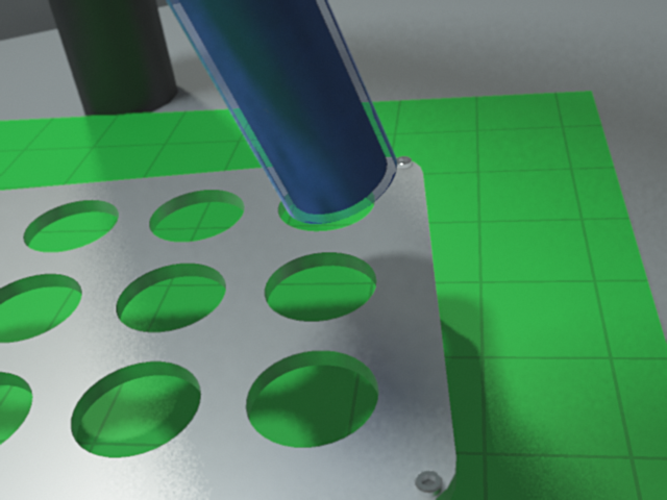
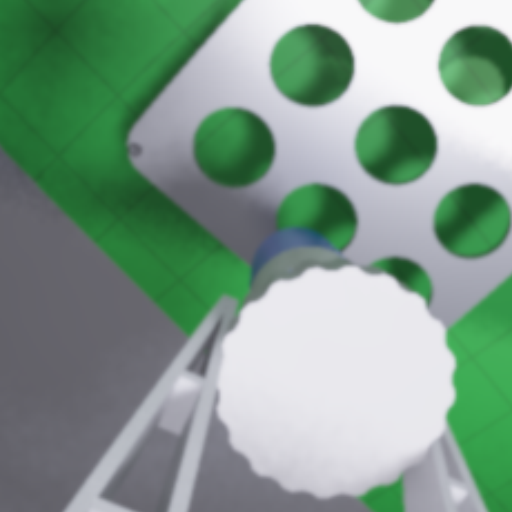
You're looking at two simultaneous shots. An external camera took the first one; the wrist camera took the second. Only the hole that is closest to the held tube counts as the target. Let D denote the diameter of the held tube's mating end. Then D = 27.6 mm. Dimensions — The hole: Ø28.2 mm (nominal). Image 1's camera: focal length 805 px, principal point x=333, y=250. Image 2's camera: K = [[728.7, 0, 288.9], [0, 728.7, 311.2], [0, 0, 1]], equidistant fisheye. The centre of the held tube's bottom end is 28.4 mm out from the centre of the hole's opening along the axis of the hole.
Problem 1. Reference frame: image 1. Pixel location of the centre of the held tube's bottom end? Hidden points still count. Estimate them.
x=341, y=184
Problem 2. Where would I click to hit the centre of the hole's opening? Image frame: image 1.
x=320, y=285
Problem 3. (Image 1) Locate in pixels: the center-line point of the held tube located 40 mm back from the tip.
x=266, y=34
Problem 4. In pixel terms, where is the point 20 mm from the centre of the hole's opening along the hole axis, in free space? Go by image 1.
x=309, y=217
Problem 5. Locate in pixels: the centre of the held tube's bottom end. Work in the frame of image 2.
x=295, y=271
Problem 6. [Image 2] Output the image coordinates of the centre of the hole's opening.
x=316, y=222
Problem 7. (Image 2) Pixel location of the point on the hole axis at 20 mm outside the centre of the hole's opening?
x=315, y=243
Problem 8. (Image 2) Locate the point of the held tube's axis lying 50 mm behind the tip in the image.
x=305, y=298
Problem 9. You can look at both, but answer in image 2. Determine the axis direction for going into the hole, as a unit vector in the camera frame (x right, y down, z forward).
[0.06, -0.45, 0.89]
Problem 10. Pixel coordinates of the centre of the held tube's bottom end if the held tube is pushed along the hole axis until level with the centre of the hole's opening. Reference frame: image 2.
x=299, y=238
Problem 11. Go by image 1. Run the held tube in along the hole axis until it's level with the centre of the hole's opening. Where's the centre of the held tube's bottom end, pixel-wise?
x=354, y=282
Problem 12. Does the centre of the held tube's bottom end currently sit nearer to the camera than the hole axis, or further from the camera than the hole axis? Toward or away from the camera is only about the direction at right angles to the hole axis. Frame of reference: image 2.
further
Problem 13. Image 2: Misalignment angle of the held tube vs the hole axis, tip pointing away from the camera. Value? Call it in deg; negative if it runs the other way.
16
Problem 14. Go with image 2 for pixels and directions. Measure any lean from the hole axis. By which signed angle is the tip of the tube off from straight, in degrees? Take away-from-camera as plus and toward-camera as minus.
+16°
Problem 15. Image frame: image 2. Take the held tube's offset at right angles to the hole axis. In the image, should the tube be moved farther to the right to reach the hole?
Yes
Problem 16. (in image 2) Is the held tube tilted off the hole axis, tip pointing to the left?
yes
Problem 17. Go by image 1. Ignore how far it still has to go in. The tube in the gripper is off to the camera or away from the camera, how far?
To the camera, 1.1 mm.
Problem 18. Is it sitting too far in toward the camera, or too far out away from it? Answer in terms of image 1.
Too far in toward the camera
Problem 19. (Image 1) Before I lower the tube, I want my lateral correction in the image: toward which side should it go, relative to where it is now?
The left.
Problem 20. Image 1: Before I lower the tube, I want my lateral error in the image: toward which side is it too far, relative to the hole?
The right.
